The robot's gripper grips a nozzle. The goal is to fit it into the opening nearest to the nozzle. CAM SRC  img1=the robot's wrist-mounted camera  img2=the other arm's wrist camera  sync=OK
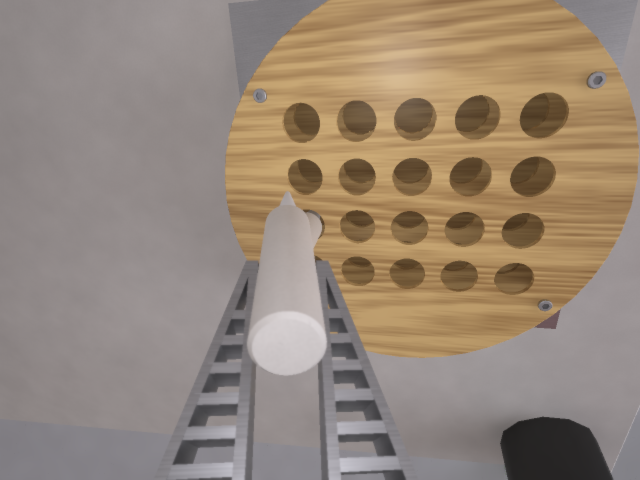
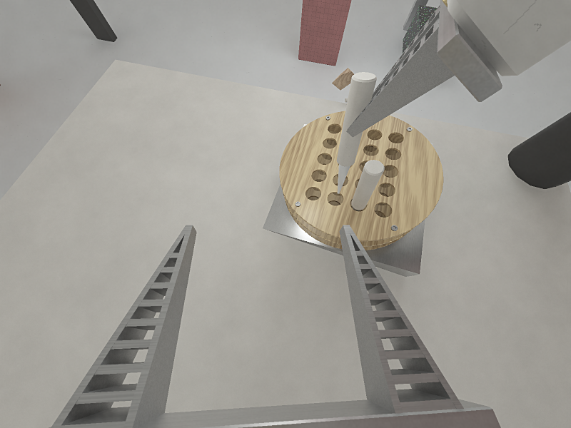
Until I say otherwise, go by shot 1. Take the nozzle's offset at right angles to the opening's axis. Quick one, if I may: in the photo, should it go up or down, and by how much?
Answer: Up, 2 mm

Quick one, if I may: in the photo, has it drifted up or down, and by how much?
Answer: Down, 2 mm

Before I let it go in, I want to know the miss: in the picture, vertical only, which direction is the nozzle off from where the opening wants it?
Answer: Down

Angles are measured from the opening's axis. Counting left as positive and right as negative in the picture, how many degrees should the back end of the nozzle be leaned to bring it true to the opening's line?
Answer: 15°

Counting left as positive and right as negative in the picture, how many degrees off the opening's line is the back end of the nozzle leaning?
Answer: -15°

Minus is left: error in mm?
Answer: -3 mm
